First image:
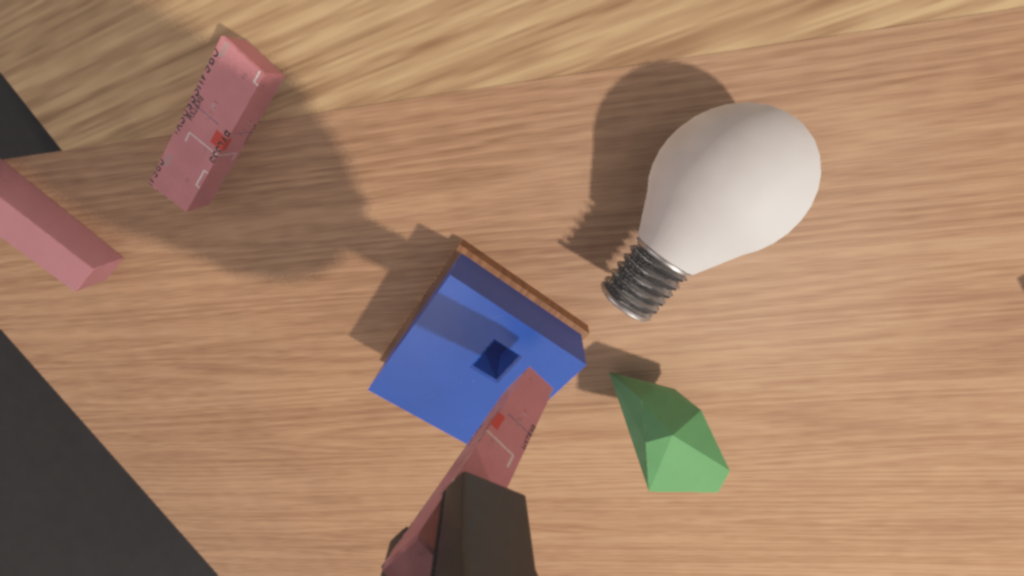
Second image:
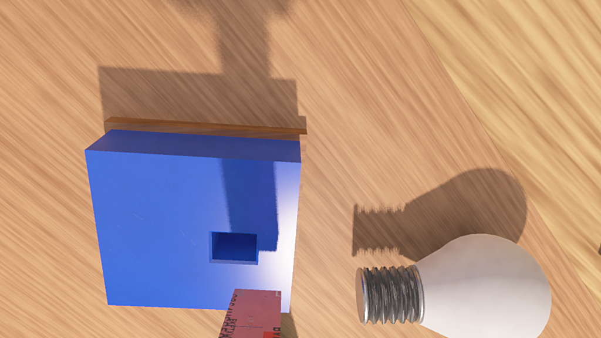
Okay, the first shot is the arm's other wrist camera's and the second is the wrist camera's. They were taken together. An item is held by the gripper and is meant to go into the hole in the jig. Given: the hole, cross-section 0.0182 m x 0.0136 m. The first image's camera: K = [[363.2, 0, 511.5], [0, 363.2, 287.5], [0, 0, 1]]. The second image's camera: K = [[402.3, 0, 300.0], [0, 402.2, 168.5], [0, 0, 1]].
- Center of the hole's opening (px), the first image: (495, 362)
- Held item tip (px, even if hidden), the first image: (528, 389)
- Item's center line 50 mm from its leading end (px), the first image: (474, 480)
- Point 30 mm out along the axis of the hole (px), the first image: (486, 411)
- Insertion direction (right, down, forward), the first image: [0.07, -0.45, 0.89]
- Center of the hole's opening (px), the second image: (233, 248)
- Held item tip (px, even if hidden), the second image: (257, 305)
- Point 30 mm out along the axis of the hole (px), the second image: (222, 299)
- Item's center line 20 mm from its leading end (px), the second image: (253, 331)
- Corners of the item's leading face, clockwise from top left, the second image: (236, 289), (279, 291), (277, 321), (235, 319)
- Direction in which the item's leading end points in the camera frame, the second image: [-0.04, -0.08, 1.00]
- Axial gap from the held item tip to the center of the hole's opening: 20.0 mm
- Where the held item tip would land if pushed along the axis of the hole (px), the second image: (260, 271)
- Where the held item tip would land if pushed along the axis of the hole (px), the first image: (529, 358)
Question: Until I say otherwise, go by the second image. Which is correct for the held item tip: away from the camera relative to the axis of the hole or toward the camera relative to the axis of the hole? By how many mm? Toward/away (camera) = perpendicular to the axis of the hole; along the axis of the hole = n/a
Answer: Away, 9.7 mm
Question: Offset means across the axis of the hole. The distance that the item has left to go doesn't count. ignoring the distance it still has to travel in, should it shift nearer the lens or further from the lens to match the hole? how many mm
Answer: nearer the lens, 9.7 mm
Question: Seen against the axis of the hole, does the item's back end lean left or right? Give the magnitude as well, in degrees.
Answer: Left, 3°
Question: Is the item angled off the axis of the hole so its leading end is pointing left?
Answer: No
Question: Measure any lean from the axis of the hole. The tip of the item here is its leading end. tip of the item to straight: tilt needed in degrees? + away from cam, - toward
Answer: -19°
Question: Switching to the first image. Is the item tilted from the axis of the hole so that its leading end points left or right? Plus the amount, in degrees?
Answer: Right, 17°
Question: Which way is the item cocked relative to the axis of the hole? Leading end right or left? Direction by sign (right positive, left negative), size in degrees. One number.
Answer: 17
